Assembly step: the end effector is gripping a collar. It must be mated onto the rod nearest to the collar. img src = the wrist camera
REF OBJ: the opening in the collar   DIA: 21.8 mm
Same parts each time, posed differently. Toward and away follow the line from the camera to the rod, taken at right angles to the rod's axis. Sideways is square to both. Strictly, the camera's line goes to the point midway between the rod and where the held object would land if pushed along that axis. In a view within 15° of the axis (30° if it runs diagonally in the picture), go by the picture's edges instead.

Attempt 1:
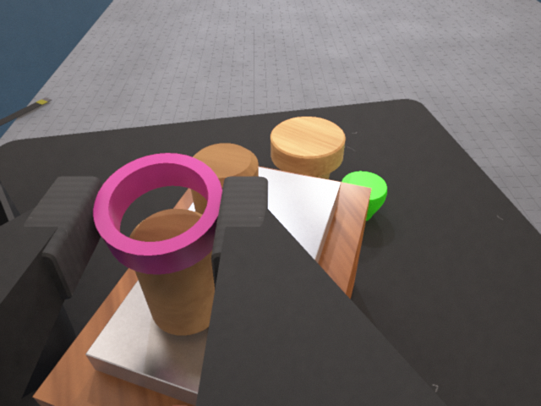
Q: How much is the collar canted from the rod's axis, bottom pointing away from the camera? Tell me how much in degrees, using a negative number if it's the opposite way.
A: 11
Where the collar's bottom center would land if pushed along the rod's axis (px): [169, 233]
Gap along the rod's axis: 4 mm

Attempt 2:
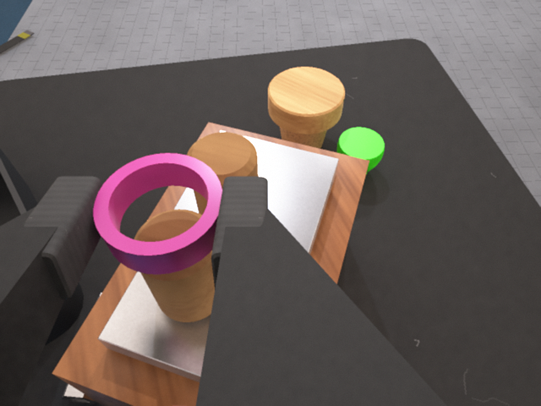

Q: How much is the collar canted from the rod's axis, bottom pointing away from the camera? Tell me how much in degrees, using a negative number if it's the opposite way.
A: 0
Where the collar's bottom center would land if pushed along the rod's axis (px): [173, 238]
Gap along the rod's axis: 8 mm

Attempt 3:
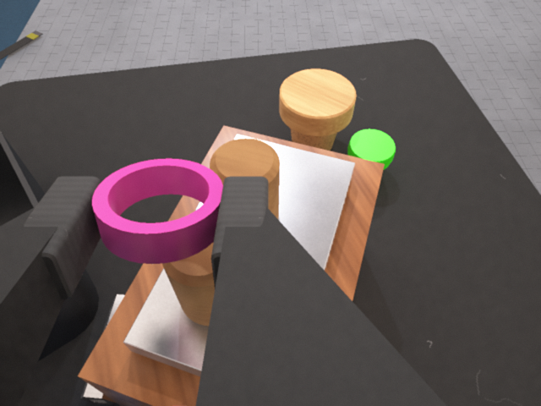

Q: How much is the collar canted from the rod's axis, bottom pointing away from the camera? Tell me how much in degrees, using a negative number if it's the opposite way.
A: -15
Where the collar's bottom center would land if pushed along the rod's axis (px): [173, 246]
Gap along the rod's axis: 12 mm

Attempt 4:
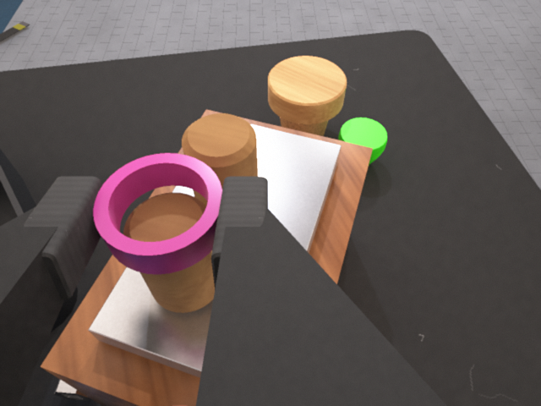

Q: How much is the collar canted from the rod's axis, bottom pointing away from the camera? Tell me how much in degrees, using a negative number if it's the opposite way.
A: 0
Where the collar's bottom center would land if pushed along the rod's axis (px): [166, 221]
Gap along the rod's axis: 0 mm

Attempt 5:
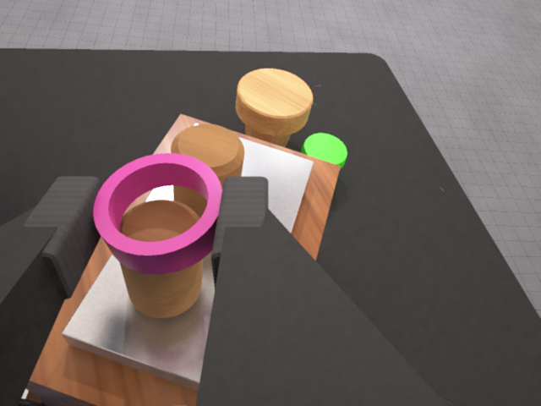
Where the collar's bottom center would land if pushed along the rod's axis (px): [167, 227]
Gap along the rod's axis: 3 mm

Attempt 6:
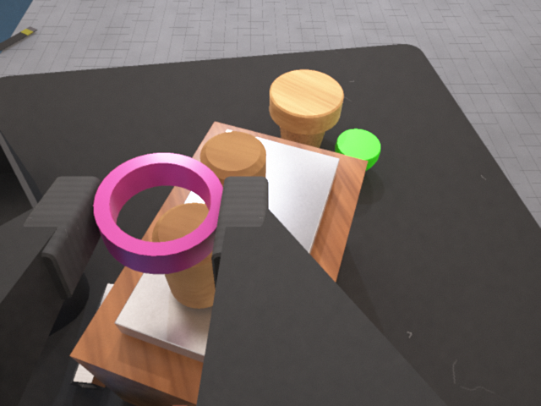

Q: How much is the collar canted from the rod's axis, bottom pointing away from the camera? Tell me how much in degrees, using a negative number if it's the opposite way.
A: 2
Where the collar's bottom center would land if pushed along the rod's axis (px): [173, 249]
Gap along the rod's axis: 13 mm

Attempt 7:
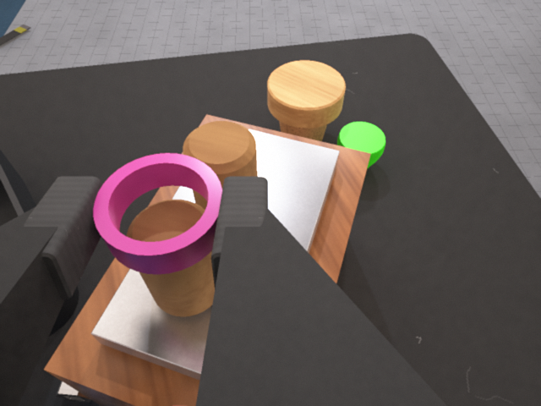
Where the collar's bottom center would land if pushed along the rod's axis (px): [169, 228]
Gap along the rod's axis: 3 mm

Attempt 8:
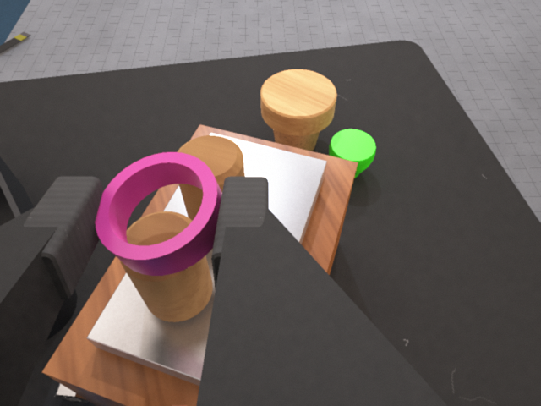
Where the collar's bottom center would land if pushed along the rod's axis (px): [177, 242]
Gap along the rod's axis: 10 mm
